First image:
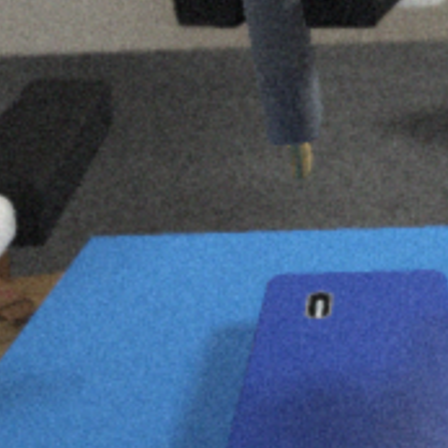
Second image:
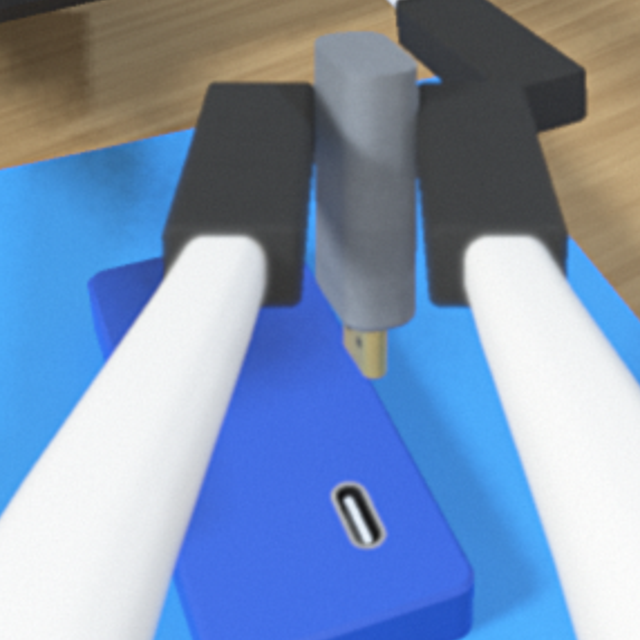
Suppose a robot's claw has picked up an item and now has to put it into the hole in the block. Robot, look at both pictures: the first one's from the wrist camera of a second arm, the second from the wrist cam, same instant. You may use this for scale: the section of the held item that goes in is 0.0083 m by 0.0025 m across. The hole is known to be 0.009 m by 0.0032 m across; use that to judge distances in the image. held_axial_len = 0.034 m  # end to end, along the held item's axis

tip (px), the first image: (302, 167)
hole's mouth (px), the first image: (319, 305)
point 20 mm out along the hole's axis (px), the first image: (313, 181)
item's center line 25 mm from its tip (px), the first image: (276, 9)
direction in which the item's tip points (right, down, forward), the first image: [0.13, 0.91, 0.39]
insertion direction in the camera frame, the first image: [0.04, 0.98, 0.22]
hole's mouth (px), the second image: (358, 514)
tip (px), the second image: (364, 359)
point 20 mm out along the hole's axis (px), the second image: (354, 382)
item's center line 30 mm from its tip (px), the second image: (364, 88)
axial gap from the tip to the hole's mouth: 2.24 cm
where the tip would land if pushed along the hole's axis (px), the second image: (368, 508)
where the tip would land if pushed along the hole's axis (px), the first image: (309, 306)

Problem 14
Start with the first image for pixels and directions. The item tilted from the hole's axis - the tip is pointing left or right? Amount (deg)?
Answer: right, 6 degrees

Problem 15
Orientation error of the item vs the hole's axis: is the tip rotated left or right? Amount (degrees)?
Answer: right, 6 degrees

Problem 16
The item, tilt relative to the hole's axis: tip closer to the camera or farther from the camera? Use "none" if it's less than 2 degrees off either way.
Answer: farther

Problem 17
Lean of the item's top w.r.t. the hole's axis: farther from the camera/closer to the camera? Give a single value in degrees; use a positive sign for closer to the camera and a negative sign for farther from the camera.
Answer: 10

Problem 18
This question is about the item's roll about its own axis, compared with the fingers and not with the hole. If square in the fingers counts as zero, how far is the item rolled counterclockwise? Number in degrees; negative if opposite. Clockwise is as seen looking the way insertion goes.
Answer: 19

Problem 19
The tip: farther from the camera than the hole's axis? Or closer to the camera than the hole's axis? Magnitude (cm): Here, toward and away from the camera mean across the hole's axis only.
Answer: closer, 0.03 cm

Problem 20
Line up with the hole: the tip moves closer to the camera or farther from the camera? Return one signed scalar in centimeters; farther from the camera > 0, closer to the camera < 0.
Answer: 0.03
